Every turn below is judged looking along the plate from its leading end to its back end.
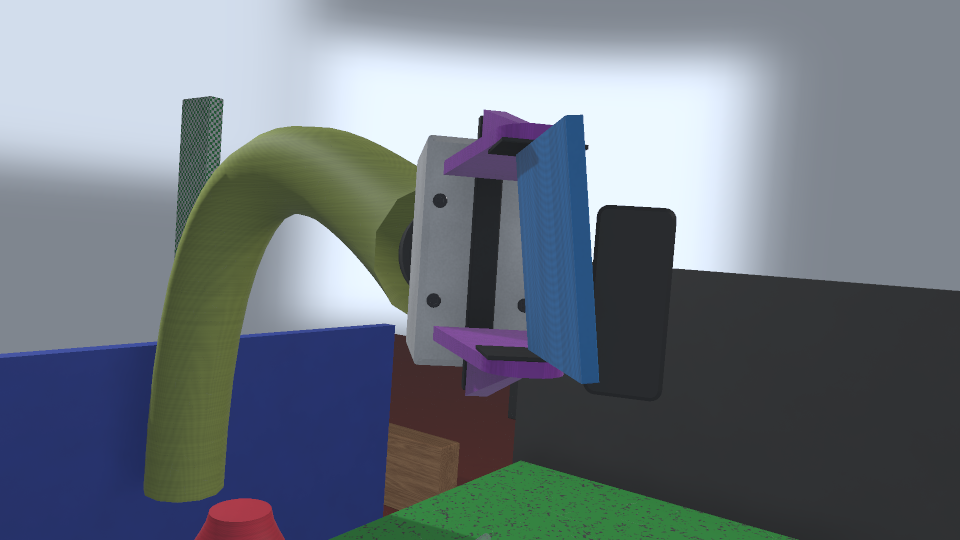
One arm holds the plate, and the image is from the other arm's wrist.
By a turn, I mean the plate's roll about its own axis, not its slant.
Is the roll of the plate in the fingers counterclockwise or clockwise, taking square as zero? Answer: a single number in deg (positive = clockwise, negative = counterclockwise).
-7.5
